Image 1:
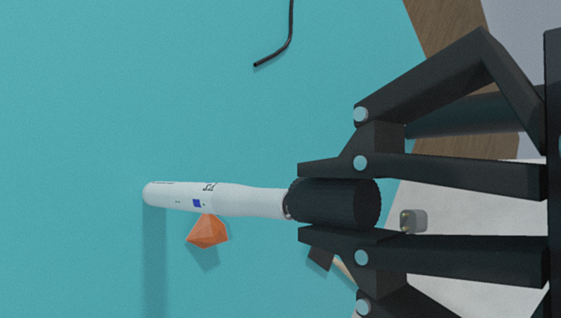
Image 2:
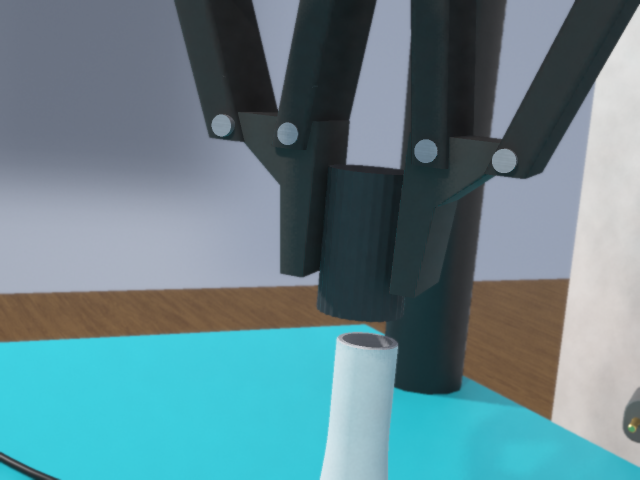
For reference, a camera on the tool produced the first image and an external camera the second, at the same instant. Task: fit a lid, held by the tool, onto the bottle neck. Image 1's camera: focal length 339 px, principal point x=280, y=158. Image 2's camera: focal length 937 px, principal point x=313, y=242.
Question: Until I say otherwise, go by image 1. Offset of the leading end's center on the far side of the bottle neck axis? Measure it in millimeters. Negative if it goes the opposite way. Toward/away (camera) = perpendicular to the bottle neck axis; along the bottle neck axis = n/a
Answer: 0.1
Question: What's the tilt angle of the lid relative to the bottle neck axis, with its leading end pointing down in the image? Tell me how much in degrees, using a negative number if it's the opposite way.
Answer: 0
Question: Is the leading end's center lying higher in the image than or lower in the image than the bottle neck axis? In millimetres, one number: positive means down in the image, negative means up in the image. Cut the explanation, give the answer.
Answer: -2.5
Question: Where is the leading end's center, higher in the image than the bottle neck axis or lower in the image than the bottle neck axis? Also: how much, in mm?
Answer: 2.5 mm higher
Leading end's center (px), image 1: x=302, y=199
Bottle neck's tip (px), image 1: x=291, y=204
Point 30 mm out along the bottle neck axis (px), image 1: x=350, y=209
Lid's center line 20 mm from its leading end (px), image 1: x=342, y=202
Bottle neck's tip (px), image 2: x=367, y=340
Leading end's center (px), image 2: x=359, y=310
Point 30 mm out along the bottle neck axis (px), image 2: x=380, y=203
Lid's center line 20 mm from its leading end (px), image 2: x=368, y=219
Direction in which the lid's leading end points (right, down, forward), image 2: [-0.08, 0.98, 0.16]
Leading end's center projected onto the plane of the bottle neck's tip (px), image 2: x=357, y=337
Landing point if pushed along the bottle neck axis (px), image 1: x=291, y=198
